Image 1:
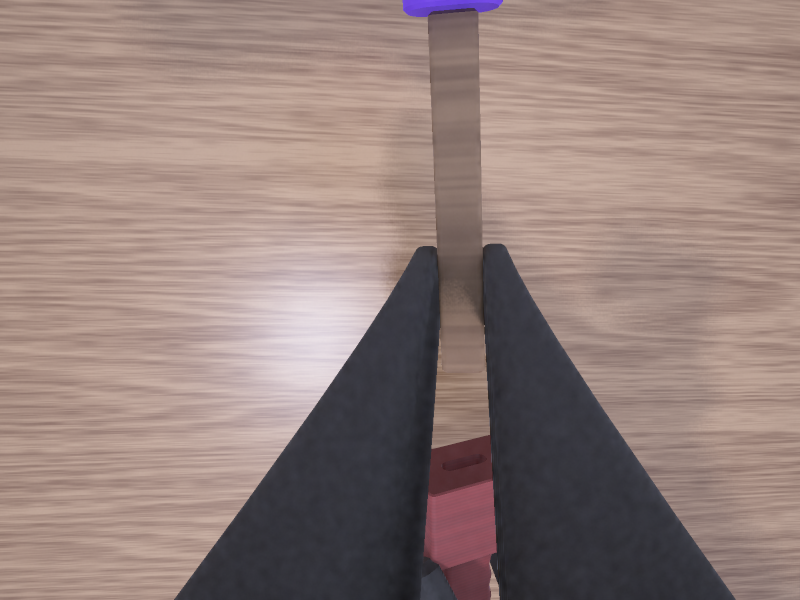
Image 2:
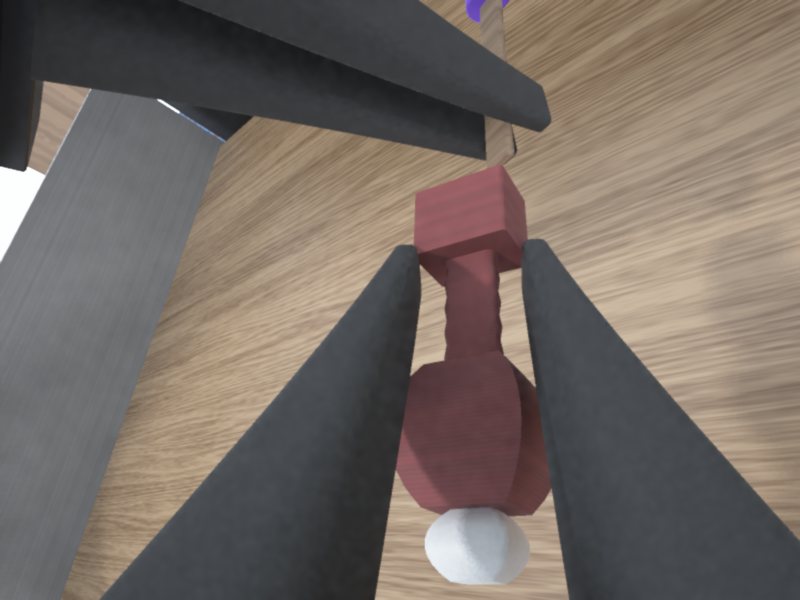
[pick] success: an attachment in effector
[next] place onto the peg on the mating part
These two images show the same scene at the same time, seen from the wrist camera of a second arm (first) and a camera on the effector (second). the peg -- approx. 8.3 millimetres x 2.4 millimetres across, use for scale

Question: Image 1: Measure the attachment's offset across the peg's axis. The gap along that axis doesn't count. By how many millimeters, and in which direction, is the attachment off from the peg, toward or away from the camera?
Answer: 8.9 mm toward the camera
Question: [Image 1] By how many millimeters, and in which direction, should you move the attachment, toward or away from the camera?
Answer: 8.9 mm away from the camera
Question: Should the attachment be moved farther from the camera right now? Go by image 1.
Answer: Yes
